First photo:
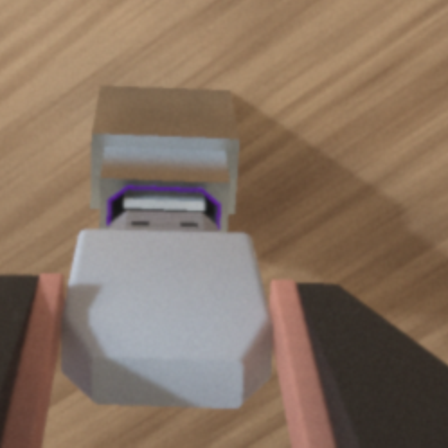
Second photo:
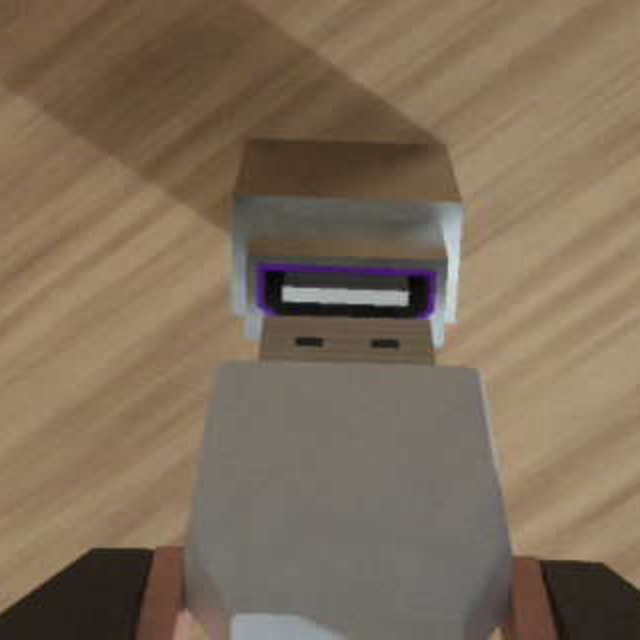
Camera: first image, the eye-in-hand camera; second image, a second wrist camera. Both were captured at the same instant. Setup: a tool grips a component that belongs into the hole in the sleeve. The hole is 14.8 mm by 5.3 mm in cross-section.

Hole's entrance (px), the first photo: [164, 207]
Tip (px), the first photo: [164, 227]
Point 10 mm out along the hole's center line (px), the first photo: [164, 246]
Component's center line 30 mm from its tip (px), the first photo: [166, 351]
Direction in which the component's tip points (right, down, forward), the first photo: [0.02, -0.17, 0.99]
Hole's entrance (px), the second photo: [345, 299]
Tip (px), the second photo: [346, 338]
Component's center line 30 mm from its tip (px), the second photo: [346, 586]
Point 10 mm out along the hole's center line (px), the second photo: [346, 347]
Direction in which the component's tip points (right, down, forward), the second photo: [0.03, -0.40, 0.91]
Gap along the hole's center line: 6.6 mm
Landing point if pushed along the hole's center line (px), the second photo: [345, 308]
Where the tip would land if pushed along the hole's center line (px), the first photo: [163, 202]
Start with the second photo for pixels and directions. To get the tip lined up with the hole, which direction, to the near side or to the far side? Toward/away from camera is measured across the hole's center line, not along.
Near side
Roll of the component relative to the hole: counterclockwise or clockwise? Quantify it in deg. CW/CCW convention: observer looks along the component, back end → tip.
Counterclockwise, 0.9 deg
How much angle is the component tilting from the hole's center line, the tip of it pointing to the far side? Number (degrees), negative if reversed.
-7.0
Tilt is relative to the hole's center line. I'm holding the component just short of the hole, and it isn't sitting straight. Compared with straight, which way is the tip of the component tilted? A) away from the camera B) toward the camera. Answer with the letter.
B
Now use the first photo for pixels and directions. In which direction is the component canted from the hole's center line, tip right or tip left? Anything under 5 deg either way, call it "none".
none
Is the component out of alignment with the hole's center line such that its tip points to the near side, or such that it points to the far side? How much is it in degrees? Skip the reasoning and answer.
Far side, 7.0 deg
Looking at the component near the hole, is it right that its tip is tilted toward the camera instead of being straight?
No
